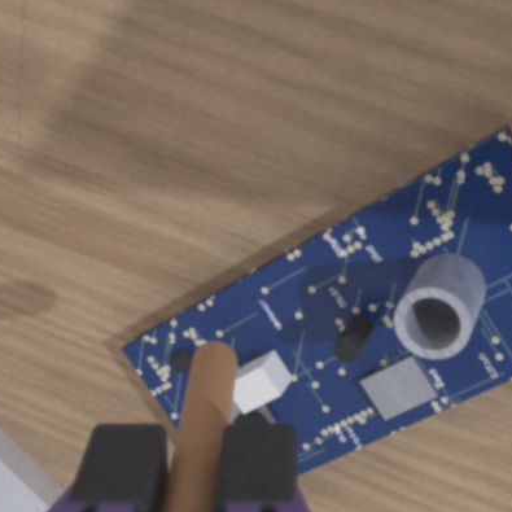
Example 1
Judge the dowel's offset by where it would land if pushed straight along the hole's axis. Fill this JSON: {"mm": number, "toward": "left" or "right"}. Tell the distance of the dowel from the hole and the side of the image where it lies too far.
{"mm": 25.6, "toward": "left"}
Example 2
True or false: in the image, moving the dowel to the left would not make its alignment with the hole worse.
False
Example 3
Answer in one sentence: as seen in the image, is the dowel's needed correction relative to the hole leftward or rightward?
Its needed correction is rightward.
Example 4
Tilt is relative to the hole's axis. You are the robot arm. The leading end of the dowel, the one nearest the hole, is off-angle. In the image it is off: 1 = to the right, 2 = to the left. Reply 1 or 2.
2
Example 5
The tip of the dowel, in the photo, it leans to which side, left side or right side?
left
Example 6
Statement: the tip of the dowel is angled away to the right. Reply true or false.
false
